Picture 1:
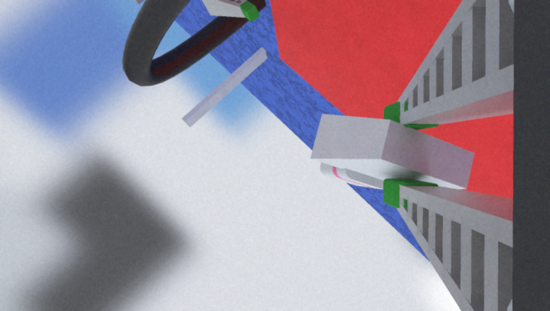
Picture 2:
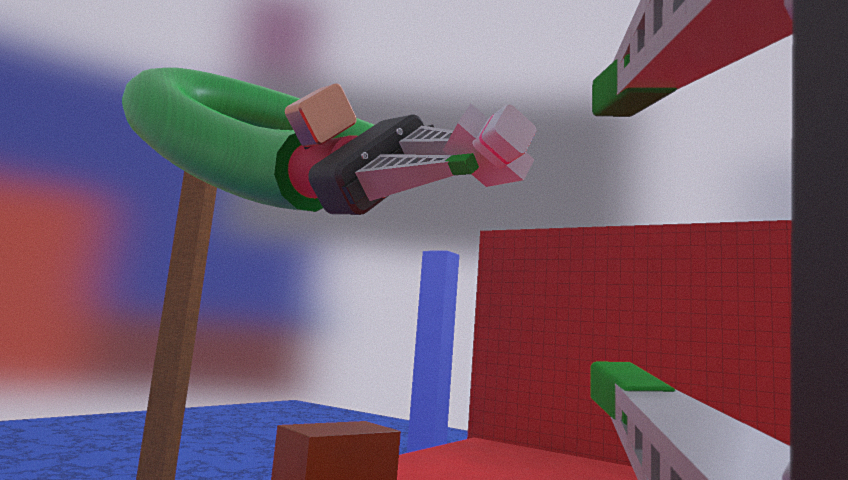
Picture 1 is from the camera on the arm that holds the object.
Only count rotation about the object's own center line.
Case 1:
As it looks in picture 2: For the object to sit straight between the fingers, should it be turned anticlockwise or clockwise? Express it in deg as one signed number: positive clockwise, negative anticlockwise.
+16
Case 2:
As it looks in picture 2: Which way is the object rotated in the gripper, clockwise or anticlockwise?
anticlockwise
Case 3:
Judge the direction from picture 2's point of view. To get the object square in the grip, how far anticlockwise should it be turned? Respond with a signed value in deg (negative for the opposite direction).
-16
